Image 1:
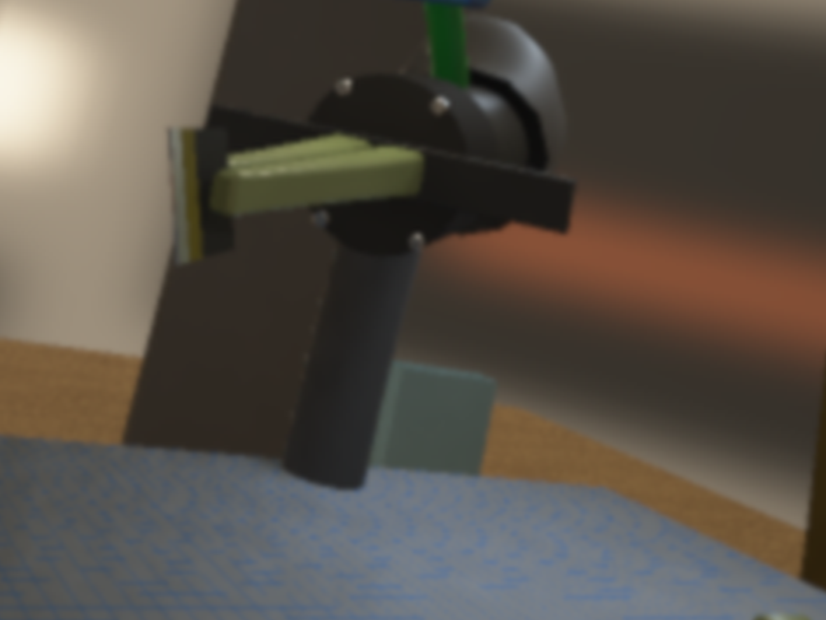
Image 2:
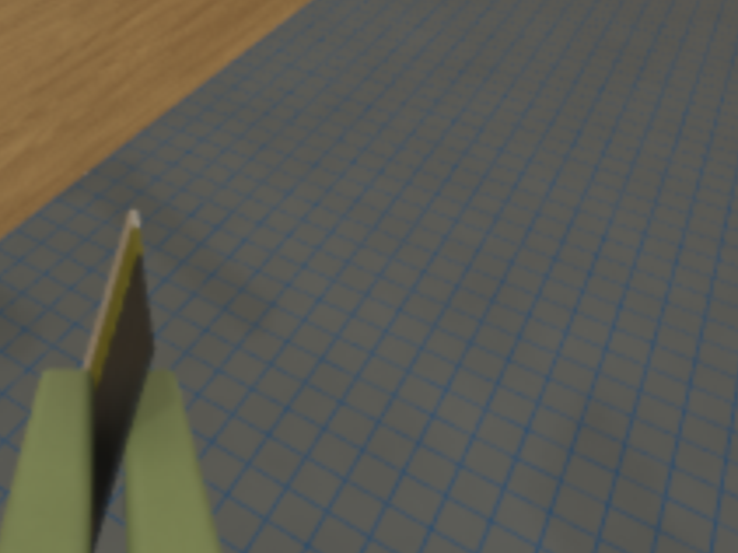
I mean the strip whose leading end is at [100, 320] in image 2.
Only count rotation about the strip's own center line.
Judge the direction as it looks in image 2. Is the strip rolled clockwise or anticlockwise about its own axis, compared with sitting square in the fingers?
Clockwise
